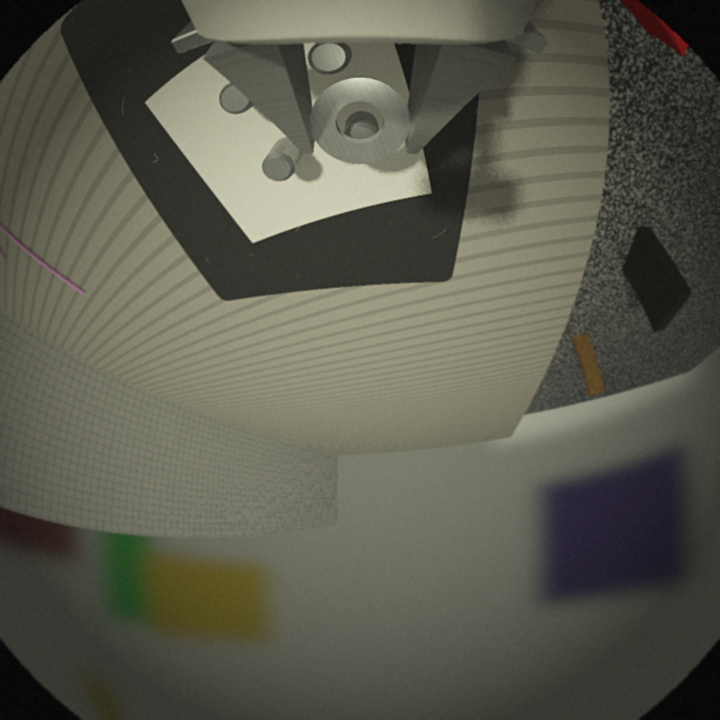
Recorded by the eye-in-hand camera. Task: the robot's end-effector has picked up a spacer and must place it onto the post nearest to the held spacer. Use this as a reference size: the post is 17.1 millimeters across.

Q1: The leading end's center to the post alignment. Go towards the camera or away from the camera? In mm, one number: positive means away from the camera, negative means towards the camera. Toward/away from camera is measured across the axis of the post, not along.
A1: 12.5
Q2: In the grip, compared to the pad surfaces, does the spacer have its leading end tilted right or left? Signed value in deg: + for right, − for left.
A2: 0
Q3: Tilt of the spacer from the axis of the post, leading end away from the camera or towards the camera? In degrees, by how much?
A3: away, 2°
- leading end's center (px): [360, 119]
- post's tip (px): [361, 139]
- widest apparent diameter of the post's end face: 29 px
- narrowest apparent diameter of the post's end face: 25 px
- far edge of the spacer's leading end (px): [360, 159]
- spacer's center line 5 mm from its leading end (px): [359, 122]
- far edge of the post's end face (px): [361, 152]
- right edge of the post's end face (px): [376, 140]
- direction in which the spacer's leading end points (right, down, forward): [0.00, -0.88, 0.48]
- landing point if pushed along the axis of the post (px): [360, 115]
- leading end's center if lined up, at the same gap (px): [361, 145]
